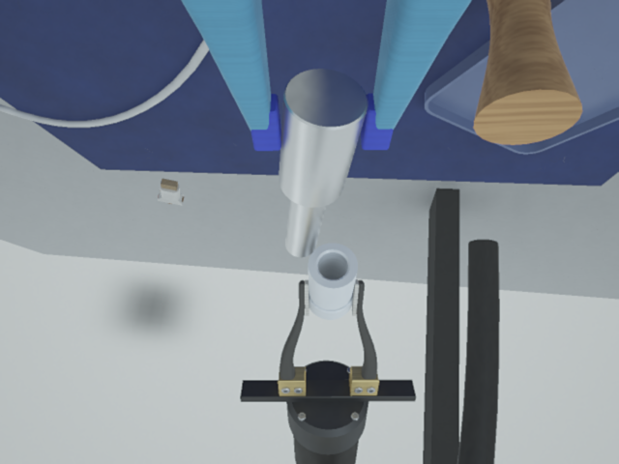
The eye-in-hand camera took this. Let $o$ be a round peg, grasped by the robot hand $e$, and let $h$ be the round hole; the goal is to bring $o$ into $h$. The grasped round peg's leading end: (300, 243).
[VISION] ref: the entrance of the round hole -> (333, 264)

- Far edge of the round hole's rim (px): (333, 251)
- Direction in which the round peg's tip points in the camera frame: [-0.10, 0.49, 0.87]
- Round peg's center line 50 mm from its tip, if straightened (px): (296, 176)
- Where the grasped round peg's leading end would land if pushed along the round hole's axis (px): (301, 254)
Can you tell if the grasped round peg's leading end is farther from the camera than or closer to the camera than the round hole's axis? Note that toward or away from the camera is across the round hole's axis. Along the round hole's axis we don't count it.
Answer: Farther
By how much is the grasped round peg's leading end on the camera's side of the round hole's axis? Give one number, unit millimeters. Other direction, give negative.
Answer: -5.0
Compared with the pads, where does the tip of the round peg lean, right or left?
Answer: Left
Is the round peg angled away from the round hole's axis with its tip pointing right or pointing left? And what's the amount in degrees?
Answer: Left, 6°
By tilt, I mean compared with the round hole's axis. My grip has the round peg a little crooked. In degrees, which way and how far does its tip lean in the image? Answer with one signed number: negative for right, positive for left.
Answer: 6°
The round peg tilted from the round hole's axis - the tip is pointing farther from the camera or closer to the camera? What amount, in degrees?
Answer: 0°
